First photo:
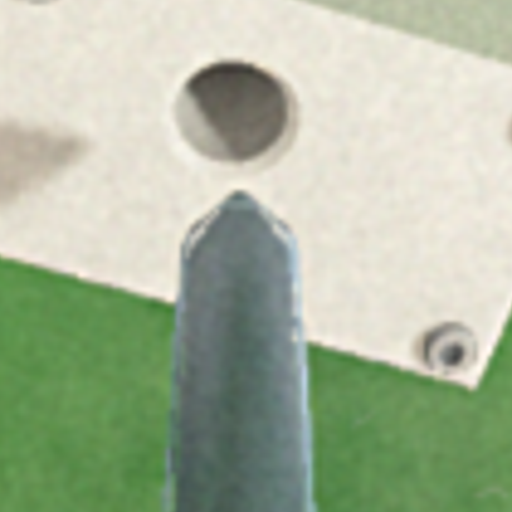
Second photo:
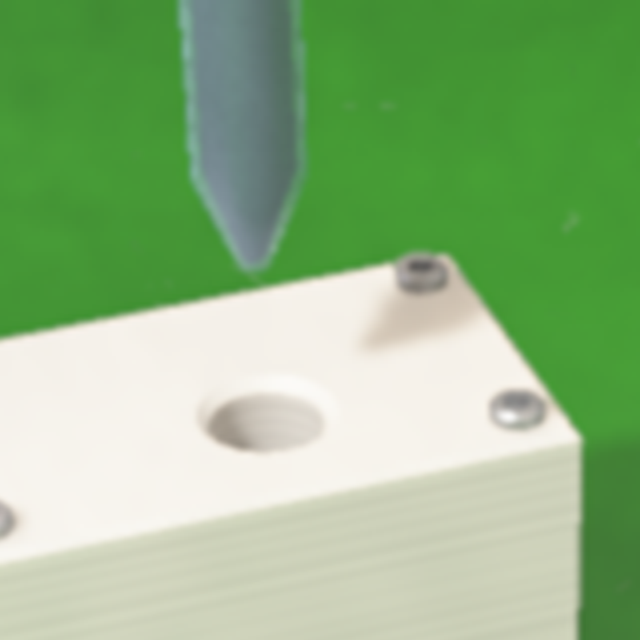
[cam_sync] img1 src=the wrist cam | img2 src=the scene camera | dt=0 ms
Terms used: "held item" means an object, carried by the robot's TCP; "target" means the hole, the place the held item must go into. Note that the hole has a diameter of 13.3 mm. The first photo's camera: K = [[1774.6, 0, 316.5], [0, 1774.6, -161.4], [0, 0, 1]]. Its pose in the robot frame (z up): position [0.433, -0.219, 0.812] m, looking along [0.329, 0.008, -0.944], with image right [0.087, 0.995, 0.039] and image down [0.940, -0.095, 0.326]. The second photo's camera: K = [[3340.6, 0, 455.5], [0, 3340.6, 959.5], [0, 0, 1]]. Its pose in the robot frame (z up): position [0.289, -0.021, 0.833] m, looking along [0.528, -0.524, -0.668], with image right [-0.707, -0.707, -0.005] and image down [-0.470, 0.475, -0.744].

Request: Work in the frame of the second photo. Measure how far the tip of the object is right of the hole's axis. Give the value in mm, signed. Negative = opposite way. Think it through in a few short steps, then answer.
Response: Tip at (253, 263), hole at (266, 413)
Gap along the axis ≈ 19.5 mm
Pushed straight in, it lands at (261, 418)
Its miss has a component of 5.4 px left
Scale that way ≈ 9.0 px/mm
Offset = 5.4 / 9.0 = 0.6 mm
Answer: -0.6
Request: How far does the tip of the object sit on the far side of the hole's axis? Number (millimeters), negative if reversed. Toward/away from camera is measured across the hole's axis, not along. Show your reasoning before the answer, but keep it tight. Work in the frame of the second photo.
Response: The second photo: tip at (253, 263), hole at (266, 413)
The first photo: tip at (239, 202), hole at (230, 118)
Let g be the gap along the axis, d the offset away from the second photo's camera, and s the offset to the right in the second photo
s ≈ -0.6 mm
In the second photo it looks 15.9 mm out along the axis: 0.84 g + 0.54 d = 15.9
In the first photo it looks 1.1 mm across the axis (right is positive): -0.56 d - 0.83 s = 1.1
Solving: g = 19.6 mm, d = -1.1 mm
Answer: -1.1
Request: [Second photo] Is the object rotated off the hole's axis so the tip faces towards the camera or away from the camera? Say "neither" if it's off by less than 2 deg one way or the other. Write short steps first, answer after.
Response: If it were straight, the object would be seen about 60° from end-on
It's seen about 60° from end-on
Its back end leans 60 - 60 = 0°
Answer: neither
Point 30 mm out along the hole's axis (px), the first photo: (228, 262)
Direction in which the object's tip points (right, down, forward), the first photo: [-0.04, -0.33, 0.94]
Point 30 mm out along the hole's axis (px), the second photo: (254, 170)
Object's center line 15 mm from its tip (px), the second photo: (247, 136)
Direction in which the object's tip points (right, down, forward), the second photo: [0.00, 0.74, 0.67]
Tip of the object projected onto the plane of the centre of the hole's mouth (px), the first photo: (240, 114)
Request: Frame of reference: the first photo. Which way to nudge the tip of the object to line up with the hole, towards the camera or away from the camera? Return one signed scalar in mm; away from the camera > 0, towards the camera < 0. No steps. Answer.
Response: 0.5
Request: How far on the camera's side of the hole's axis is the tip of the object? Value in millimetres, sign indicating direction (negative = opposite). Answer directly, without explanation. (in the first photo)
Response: 0.5
